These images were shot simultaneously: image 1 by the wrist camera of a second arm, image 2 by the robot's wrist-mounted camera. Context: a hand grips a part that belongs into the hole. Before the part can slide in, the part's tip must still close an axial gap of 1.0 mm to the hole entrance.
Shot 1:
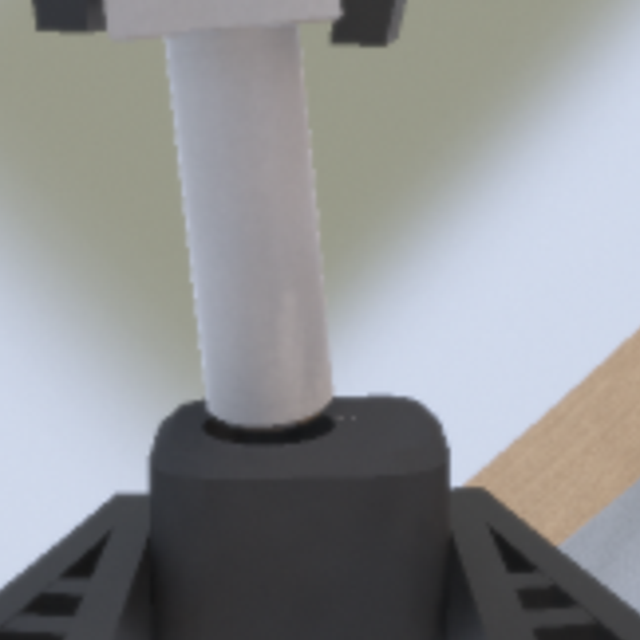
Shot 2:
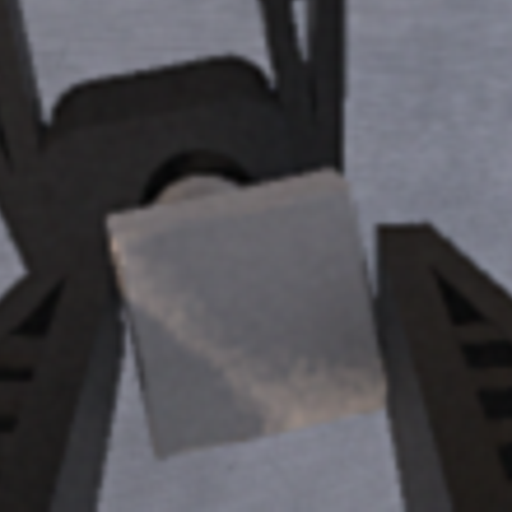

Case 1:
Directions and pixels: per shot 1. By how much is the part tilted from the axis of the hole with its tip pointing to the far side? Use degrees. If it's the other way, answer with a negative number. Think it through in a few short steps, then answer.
If it were straight, the part would be seen about 73° from end-on
It's seen about 64° from end-on
Its tail end leans 73 - 64 = 9° to the near side, so its tip points to the far side
So: +9

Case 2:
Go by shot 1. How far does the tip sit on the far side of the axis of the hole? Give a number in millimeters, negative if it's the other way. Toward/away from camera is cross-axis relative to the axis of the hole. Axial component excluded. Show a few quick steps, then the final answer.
Shot 1: tip at (271, 407), hole at (268, 425)
Shot 2: tip at (202, 229), hole at (199, 203)
Let g be the gap along the axis, d the offset away from shot 1's camera, and s the offset to the right in shot 1
s ≈ 0.3 mm
In shot 1 it looks 1.7 mm out along the axis: 0.95 g + 0.3 d = 1.7
In shot 2 it looks 2.8 mm out along the axis: 0.32 g + 0.94 d + 0.1 s = 2.8
Solving: g = 1.0 mm, d = 2.6 mm
So: +2.6
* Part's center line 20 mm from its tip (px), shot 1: (250, 212)
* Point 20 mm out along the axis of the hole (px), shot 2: (206, 268)
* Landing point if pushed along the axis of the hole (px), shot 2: (201, 226)
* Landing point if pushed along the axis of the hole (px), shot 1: (271, 417)

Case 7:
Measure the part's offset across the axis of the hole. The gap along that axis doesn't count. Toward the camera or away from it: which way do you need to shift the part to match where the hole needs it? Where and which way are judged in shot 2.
Toward

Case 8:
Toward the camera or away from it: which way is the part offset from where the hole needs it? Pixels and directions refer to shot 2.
Away

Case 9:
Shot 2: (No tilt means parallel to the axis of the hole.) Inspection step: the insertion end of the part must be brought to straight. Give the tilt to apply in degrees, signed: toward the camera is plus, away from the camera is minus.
10°

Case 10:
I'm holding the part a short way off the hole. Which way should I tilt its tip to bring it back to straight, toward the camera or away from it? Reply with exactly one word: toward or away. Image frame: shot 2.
toward
